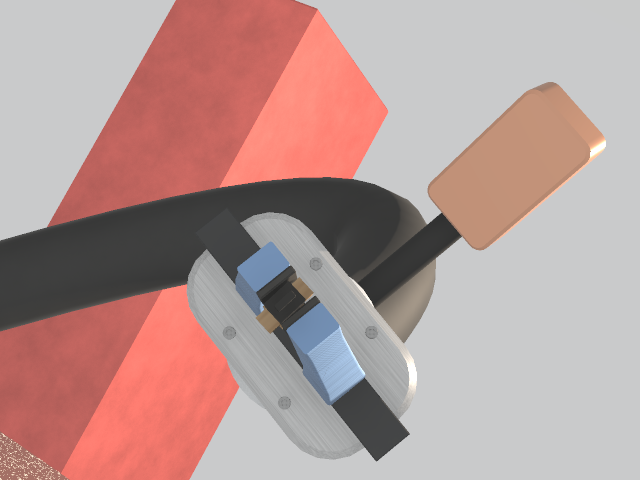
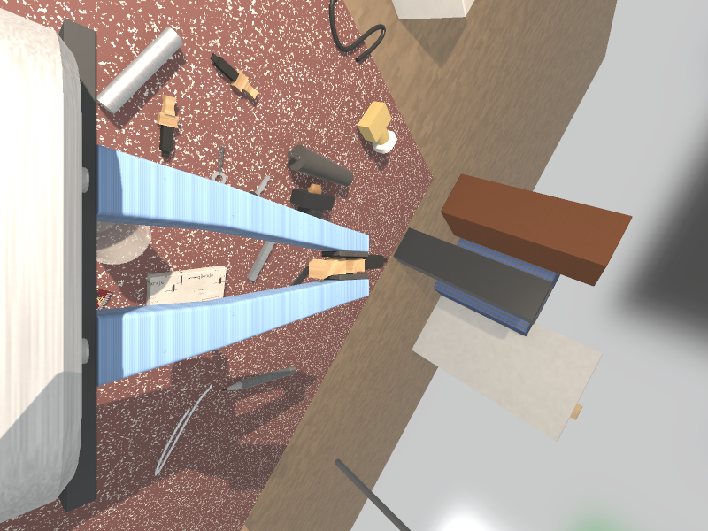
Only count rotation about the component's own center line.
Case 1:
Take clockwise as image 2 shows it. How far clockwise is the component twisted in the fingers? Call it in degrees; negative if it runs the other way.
4

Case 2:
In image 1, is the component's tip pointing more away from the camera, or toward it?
Toward

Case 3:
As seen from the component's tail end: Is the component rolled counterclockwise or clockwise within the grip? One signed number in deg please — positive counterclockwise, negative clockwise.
-4
